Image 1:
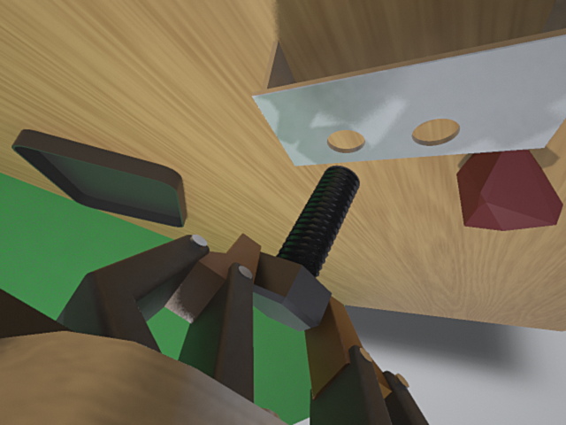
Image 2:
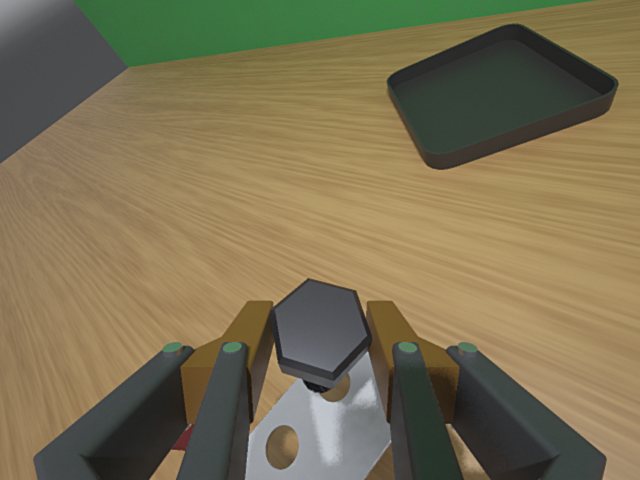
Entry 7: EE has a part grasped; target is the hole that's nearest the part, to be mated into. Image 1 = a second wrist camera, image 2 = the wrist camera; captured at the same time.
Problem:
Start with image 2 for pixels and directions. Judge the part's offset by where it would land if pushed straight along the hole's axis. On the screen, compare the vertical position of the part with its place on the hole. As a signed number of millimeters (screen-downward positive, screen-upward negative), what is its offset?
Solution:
+1 mm

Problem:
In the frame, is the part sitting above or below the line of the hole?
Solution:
Below

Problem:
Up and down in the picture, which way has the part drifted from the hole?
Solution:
Down

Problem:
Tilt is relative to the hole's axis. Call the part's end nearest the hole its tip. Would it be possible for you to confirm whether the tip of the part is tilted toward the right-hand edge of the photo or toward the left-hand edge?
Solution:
It is tilted toward the left-hand edge.

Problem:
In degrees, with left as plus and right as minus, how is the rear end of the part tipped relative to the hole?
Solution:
-21.4°

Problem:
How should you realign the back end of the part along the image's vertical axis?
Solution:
Tilt it up
